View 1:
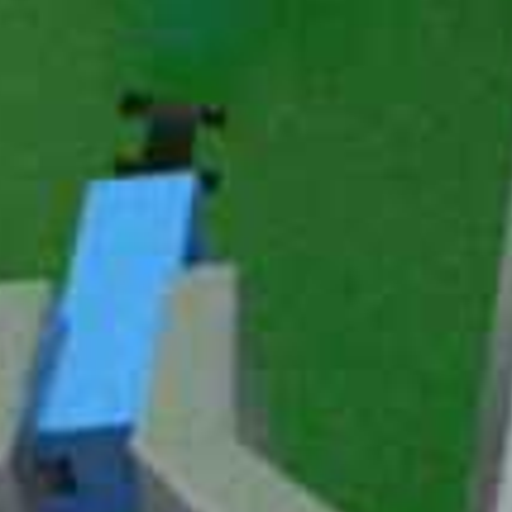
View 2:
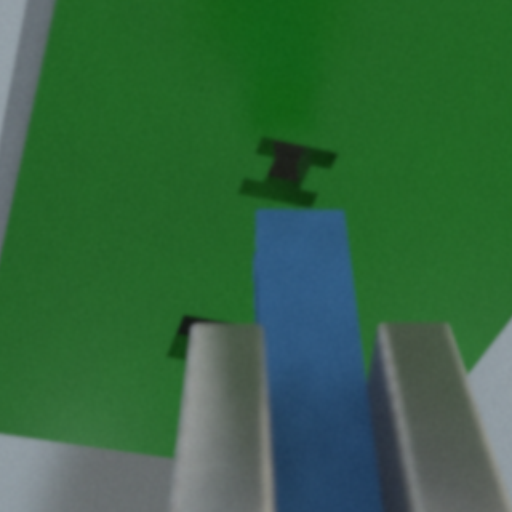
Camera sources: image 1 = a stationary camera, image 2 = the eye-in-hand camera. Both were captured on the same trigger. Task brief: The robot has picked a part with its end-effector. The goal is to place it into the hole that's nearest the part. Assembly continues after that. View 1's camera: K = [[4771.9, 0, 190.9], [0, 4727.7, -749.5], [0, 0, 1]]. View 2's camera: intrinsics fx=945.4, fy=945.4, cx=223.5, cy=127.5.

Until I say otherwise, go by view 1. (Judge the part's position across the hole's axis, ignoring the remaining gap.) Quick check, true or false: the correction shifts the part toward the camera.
True
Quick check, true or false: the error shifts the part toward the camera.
False
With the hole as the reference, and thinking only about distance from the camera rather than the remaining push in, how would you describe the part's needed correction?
Closer to the camera
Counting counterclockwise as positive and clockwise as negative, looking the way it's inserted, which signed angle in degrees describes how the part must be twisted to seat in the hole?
-16°
